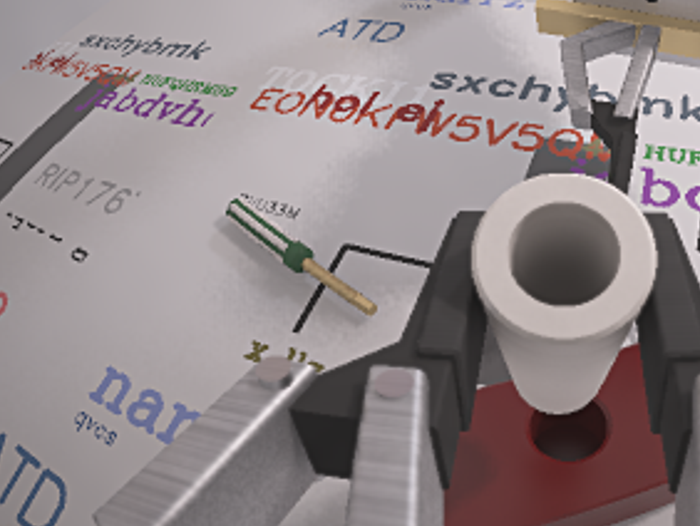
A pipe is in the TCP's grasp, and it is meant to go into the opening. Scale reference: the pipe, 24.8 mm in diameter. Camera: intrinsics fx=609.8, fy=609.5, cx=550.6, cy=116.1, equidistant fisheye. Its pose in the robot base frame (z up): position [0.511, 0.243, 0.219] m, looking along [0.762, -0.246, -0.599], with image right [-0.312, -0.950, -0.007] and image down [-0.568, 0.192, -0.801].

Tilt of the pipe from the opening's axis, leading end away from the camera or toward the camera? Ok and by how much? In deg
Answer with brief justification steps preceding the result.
If it were straight, the pipe would be seen about 29° from end-on
It's seen about 10° from end-on
Its tail end leans 29 - 10 = 19° toward the camera, so its leading end points away from the camera
Answer: Away, 19 deg
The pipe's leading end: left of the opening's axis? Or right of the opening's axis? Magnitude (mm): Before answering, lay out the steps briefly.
Leading end at (558, 369), opening at (568, 424)
Gap along the axis ≈ 38.4 mm
Pushed straight in, it lands at (557, 425)
Its miss has a component of 10.7 px left
Scale that way ≈ 3.11 px/mm
Offset = 10.7 / 3.11 = 3.4 mm
Answer: Left, 3.4 mm
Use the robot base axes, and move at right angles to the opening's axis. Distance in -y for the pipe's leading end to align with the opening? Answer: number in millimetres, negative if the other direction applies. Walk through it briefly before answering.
Move right ≈ 3.4 mm, along [-0.34, -0.94, 0.00]
Move away from the camera ≈ 0.6 mm, along [0.94, -0.34, 0.00]
y: 3.4 × -0.94 + 0.6 × -0.34 = -3.4 mm
Answer: +3.4
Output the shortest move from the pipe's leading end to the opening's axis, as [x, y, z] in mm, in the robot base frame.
[-0.6, -3.4, 0.0]
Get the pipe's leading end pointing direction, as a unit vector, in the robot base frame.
[0.32, -0.10, -0.94]
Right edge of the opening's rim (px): (607, 424)
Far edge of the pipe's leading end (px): (559, 326)
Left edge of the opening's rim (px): (529, 423)
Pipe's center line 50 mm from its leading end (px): (560, 327)
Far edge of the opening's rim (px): (569, 391)
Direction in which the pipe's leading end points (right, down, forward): [0.00, 0.55, 0.83]
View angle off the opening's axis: 24 deg
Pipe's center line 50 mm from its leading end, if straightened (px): (558, 253)
